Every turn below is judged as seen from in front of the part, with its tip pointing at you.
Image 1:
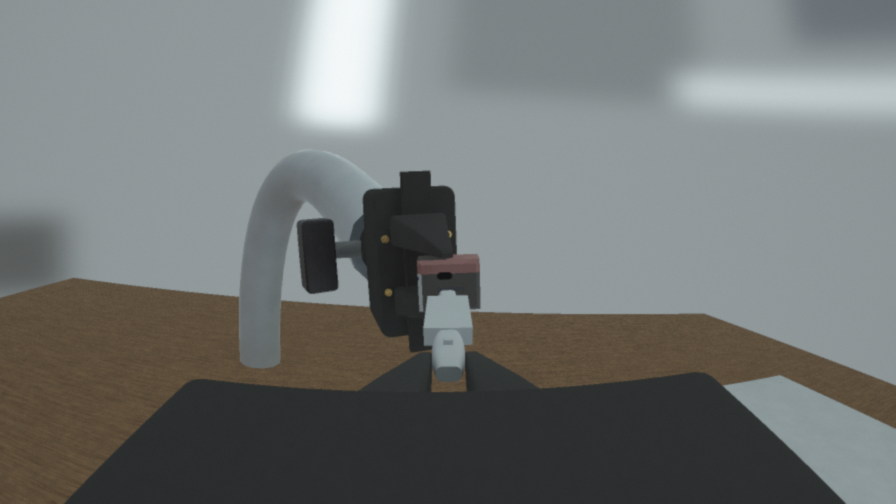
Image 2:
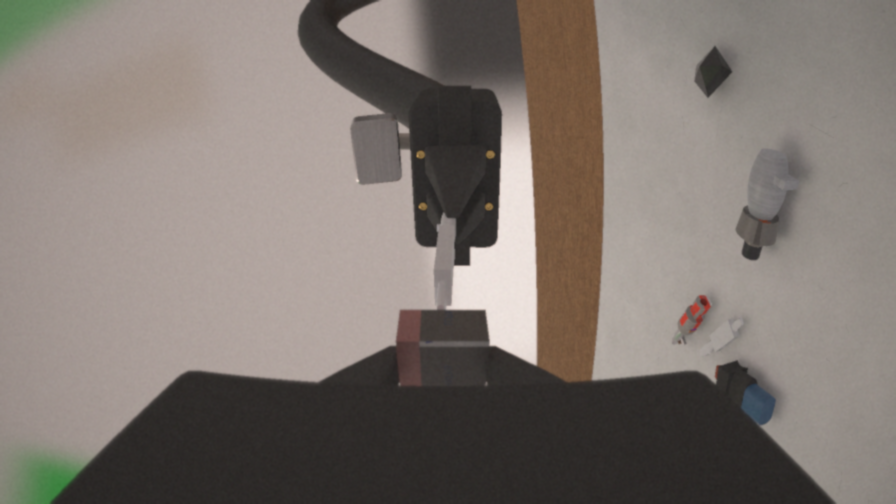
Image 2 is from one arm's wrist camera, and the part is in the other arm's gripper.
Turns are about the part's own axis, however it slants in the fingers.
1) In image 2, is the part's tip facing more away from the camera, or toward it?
toward
